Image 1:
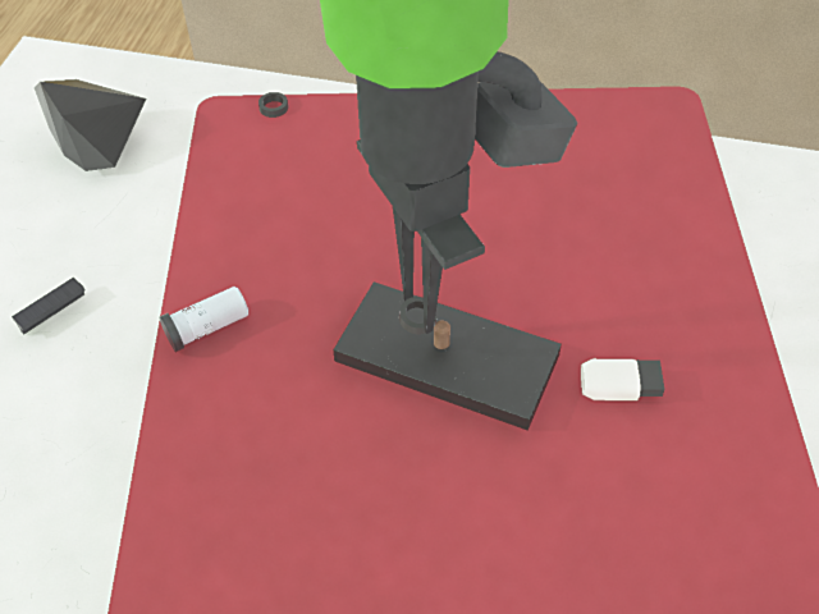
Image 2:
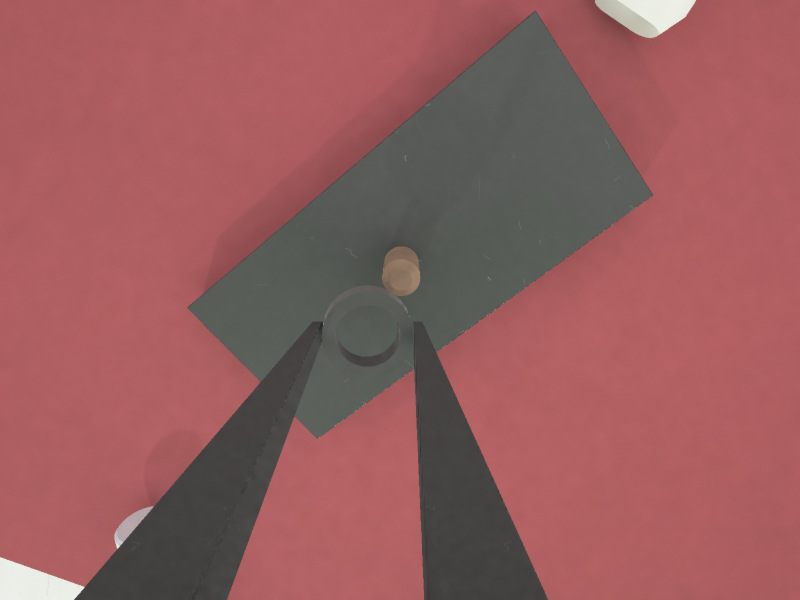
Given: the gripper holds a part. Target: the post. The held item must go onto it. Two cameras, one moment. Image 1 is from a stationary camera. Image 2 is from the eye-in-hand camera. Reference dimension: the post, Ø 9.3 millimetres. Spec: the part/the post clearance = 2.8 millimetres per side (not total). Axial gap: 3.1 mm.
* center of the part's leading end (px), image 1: [417, 318]
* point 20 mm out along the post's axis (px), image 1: [442, 302]
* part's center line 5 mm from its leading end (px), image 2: [367, 334]
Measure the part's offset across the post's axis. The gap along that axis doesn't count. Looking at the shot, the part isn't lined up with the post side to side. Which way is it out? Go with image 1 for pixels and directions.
Left
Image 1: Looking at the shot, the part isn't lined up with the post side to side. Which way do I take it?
Right
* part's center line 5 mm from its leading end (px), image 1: [418, 313]
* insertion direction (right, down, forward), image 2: [0.00, -0.32, 0.95]
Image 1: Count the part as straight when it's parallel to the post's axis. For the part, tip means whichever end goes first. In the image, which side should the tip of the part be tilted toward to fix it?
Right
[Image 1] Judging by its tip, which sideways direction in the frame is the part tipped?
Left
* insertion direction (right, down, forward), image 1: [0.01, 0.62, 0.79]
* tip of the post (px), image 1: [442, 324]
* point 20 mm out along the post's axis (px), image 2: [400, 306]
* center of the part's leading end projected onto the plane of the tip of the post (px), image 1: [417, 322]
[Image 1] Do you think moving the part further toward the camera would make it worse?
No
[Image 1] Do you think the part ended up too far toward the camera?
No
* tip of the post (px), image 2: [401, 280]
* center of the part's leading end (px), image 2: [367, 327]
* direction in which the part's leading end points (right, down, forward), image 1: [-0.08, 0.56, 0.82]
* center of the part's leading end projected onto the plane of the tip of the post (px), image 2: [368, 323]
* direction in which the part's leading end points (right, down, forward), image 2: [-0.10, -0.27, 0.96]
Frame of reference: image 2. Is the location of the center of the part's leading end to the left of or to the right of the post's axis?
left
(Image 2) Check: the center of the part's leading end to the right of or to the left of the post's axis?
left
